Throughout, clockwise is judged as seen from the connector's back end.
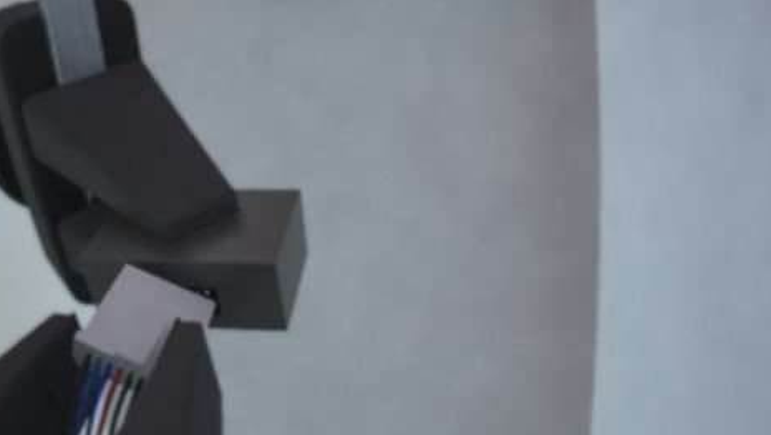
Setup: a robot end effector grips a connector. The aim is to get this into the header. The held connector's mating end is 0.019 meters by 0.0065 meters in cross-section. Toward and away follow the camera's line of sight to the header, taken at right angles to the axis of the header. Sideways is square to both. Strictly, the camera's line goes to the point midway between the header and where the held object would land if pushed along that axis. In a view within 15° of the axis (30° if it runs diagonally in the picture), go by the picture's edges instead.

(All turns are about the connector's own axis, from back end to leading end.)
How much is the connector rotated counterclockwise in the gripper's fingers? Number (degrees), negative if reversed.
-25.7
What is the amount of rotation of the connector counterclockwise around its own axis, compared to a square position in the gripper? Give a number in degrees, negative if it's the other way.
-25.7
